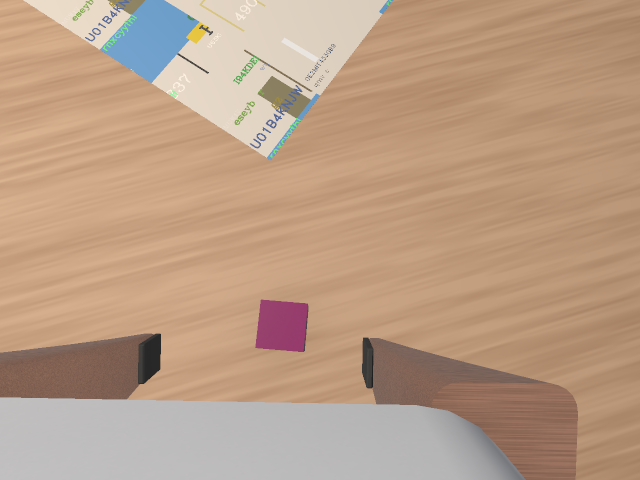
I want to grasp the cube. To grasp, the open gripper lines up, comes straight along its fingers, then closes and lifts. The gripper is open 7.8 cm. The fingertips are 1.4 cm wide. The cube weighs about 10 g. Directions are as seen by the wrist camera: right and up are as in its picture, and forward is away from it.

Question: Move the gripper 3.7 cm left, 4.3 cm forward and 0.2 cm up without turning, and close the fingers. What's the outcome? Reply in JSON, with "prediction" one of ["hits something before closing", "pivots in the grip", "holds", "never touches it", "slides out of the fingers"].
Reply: {"prediction": "hits something before closing"}
